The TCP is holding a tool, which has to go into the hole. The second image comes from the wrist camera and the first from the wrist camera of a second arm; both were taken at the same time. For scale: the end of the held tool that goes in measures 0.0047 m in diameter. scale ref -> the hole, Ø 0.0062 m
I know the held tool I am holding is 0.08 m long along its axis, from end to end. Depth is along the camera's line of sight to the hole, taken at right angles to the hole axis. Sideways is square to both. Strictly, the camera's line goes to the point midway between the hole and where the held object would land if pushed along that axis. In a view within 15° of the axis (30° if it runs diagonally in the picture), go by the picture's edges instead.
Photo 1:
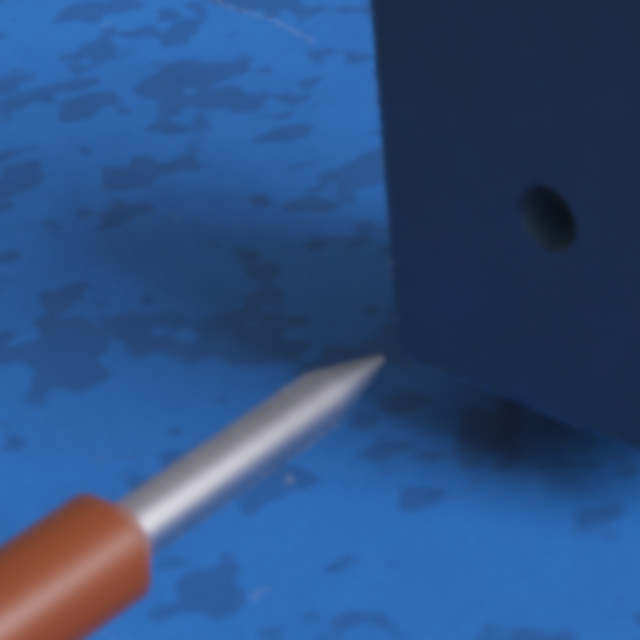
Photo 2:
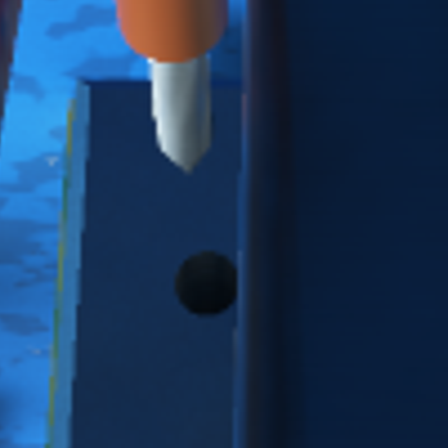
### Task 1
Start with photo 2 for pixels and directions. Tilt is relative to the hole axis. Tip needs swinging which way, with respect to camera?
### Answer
Away from the camera.

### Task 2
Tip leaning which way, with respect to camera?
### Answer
Toward the camera.

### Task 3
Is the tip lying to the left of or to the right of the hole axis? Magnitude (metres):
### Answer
0.0010 m left

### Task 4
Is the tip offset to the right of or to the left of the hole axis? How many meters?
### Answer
0.0010 m left

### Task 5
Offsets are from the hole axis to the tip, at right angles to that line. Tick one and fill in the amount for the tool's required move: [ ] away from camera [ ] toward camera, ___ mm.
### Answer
Toward camera, 2.5 mm
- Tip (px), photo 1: x=380, y=358
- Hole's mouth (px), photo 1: x=546, y=218
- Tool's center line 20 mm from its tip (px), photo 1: x=202, y=482
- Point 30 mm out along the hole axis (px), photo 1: x=300, y=367
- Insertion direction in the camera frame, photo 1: [0.72, -0.37, 0.59]
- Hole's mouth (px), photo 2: x=207, y=283
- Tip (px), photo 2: x=188, y=169
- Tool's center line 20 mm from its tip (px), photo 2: x=178, y=66
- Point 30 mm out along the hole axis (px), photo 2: x=200, y=162
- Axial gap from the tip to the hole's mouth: 0.0225 m
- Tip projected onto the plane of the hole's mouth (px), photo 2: x=195, y=258
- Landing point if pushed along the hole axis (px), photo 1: x=559, y=247
